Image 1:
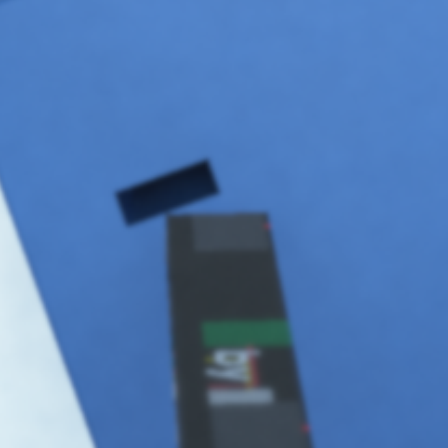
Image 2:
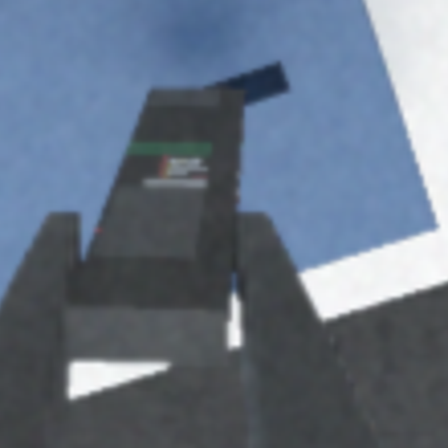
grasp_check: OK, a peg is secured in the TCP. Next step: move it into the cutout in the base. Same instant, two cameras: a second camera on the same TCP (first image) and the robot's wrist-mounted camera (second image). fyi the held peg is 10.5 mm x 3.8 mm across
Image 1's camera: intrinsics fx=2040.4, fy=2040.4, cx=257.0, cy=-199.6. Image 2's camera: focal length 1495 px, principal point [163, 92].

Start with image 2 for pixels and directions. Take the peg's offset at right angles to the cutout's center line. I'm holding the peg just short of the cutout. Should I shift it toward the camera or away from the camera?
I should shift it away from the camera.
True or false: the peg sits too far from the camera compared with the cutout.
False
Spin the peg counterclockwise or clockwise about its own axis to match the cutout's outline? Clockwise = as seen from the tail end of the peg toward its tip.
counterclockwise
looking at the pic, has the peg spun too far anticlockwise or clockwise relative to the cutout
clockwise
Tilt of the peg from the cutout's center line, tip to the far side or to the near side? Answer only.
far side
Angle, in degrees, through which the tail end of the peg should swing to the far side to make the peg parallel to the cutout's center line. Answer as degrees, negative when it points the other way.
11
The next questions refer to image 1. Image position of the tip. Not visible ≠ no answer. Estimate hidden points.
[216, 230]
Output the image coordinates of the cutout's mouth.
[167, 192]
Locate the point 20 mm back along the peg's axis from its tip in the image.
[226, 313]
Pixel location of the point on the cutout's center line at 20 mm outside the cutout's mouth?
[158, 232]
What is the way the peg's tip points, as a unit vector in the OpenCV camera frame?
[-0.07, -0.18, 0.98]
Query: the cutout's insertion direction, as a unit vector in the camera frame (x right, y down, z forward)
[0.00, 0.00, 1.00]
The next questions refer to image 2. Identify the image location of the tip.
[197, 104]
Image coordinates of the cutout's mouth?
[242, 90]
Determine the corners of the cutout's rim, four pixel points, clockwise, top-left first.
[193, 90], [280, 60], [291, 91], [204, 119]
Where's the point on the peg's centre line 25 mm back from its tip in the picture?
[185, 160]
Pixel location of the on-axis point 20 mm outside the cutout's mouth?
[251, 161]
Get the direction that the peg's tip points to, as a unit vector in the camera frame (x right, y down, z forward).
[0.07, -0.20, 0.98]
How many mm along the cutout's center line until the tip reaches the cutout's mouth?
9 mm
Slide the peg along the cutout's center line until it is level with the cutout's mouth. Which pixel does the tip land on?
[196, 74]
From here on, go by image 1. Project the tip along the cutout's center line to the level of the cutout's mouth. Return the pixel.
[218, 212]
